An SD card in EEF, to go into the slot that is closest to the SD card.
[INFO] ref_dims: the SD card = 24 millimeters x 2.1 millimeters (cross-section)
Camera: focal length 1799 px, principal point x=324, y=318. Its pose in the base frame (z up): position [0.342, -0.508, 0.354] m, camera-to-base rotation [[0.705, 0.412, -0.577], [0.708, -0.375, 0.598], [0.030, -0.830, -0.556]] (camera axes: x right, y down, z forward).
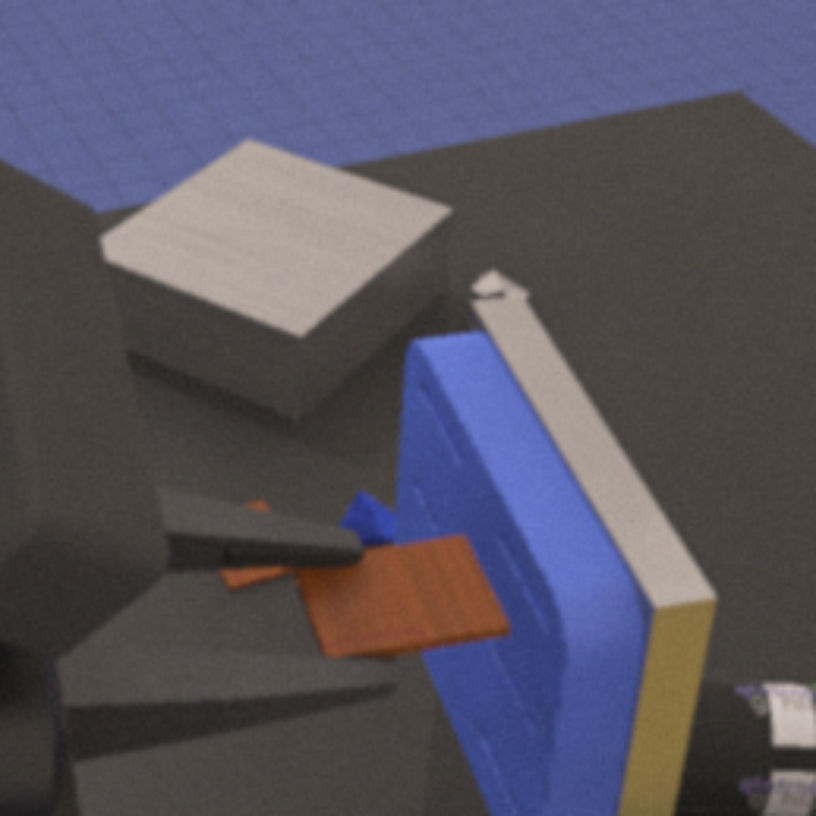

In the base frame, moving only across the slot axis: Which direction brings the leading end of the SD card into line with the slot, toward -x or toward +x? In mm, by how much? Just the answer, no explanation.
+x, 0.1 mm
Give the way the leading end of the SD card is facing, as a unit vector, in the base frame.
[0.50, 0.87, 0.01]
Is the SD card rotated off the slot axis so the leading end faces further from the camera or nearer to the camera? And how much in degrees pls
0°
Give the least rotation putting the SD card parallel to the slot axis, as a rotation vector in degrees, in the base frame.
[0, 0, 0]
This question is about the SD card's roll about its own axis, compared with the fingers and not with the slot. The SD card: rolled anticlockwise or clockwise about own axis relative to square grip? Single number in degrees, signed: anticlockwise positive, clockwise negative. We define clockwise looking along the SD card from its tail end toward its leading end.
+14
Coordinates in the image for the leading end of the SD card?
x=487, y=583
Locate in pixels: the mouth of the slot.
x=522, y=578
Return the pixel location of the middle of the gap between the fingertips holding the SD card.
x=376, y=611
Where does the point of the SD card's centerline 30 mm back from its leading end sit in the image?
x=319, y=611
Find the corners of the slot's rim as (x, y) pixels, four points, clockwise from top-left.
x=499, y=528, x=548, y=621, x=546, y=632, x=498, y=539
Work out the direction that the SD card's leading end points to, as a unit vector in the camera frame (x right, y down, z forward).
[0.97, -0.13, 0.23]
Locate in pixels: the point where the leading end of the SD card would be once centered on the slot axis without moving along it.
x=487, y=584
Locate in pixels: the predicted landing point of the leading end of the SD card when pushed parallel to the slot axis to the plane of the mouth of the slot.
x=522, y=577
